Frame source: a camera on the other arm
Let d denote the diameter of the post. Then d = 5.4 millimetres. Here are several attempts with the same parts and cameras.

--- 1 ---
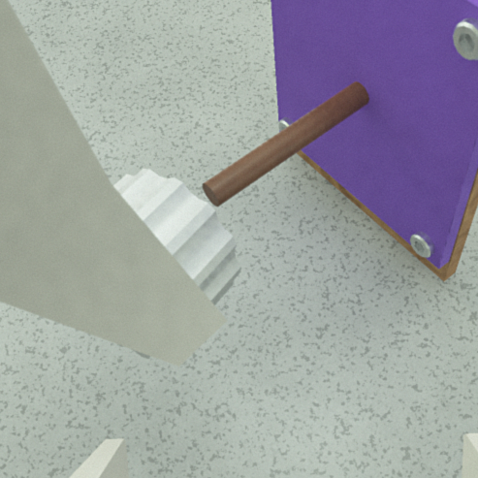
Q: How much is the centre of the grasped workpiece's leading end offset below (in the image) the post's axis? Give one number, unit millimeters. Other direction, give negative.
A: 2.5

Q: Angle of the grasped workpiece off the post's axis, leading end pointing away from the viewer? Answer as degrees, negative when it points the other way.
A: 17

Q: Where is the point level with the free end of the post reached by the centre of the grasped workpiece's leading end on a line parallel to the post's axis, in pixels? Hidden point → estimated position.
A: (221, 203)

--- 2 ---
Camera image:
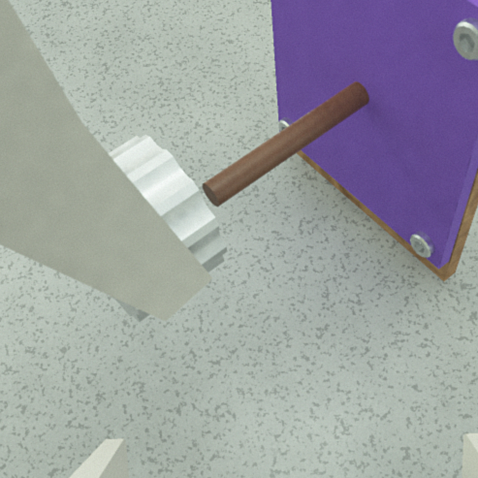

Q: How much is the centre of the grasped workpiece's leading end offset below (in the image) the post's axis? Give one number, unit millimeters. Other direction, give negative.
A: -2.4

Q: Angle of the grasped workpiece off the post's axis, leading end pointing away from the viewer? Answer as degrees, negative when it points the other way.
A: 0

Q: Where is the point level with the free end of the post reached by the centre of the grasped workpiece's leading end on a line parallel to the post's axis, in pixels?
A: (206, 183)

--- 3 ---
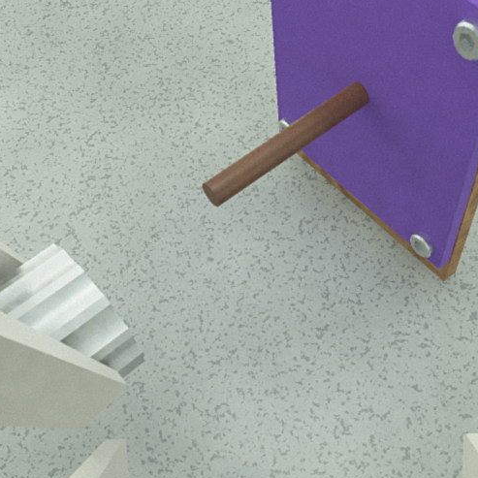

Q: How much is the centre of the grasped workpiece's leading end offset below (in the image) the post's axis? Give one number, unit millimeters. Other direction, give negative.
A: 5.1

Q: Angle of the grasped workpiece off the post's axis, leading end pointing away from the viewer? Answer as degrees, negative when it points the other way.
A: 1

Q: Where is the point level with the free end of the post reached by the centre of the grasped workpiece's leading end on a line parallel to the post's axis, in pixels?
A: (217, 221)

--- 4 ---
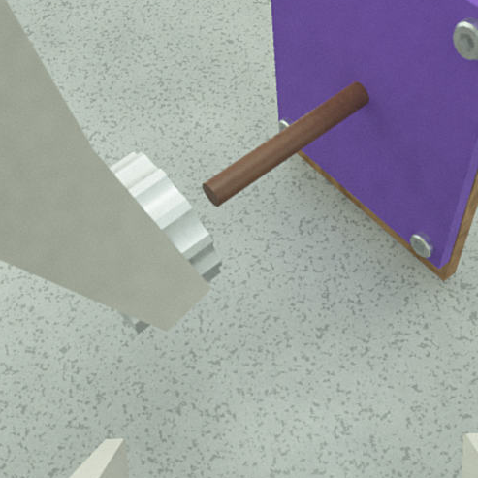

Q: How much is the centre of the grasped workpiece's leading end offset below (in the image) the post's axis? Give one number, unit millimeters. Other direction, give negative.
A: -0.6

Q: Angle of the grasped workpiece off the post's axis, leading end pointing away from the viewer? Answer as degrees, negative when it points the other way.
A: -3

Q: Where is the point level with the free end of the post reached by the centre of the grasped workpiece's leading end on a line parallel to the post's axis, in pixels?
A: (207, 193)

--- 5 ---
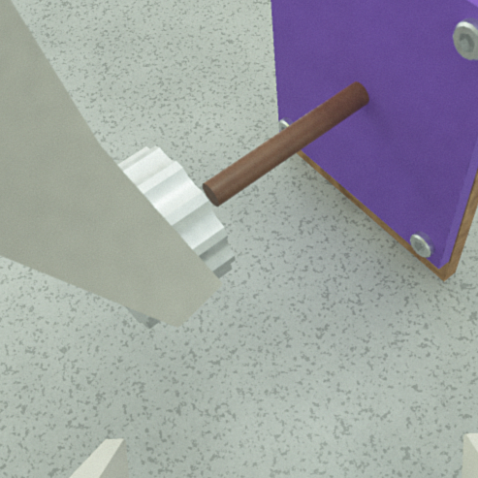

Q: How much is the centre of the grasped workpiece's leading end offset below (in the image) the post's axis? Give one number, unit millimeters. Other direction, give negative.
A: 0.0

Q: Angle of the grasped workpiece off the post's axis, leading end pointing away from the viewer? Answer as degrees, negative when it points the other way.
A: 0

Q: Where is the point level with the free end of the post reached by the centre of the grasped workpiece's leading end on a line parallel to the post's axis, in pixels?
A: (210, 195)

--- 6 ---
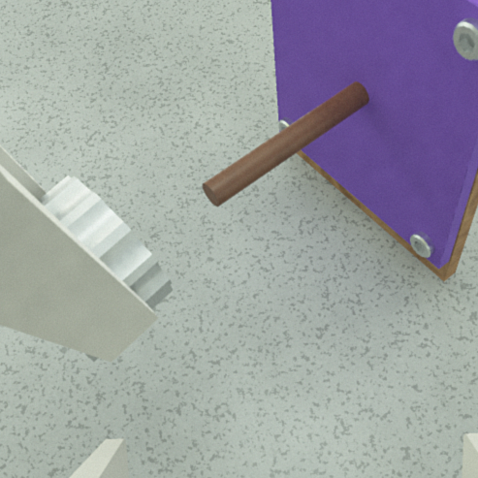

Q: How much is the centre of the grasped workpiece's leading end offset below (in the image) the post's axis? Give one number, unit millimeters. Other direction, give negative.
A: -3.2

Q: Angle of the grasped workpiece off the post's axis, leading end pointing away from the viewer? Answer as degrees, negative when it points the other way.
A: -2

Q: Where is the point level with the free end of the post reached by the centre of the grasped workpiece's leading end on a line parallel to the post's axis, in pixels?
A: (200, 181)

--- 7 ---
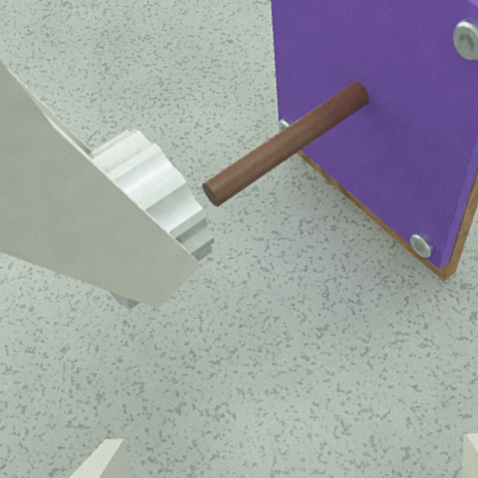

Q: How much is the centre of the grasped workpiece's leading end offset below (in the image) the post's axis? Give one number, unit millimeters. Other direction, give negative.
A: -4.8

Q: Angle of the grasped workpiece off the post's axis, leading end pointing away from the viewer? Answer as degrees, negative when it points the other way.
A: 0

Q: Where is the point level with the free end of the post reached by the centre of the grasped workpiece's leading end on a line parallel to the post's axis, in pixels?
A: (192, 177)

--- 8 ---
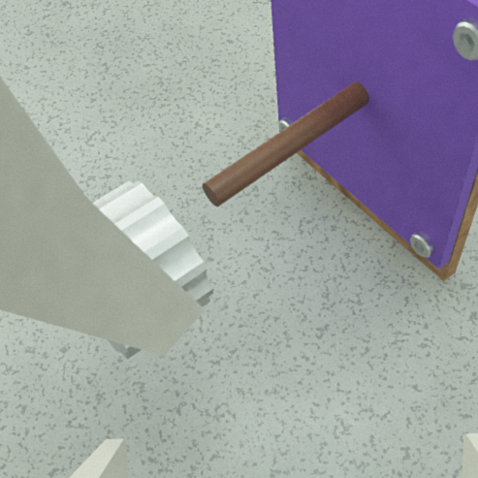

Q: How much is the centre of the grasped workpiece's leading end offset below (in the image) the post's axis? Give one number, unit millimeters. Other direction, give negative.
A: 3.1

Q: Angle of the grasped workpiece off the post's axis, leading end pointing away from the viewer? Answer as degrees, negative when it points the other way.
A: 2

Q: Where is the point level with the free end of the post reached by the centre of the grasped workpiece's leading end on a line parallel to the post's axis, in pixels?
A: (213, 212)
